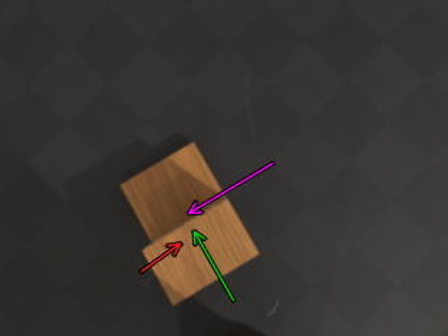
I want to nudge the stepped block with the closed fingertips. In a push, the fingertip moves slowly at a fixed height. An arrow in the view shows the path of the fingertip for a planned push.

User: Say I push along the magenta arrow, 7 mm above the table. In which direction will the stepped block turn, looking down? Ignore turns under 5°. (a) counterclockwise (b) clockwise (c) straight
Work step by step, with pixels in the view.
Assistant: The push goes from [272, 163] to [189, 213].
In the view, it goes mostly left.
The center of mass is at [196, 235].
The push's line passes above the center of mass.
Pushing left, above the center of mass, turns it counterclockwise.
Answer: a
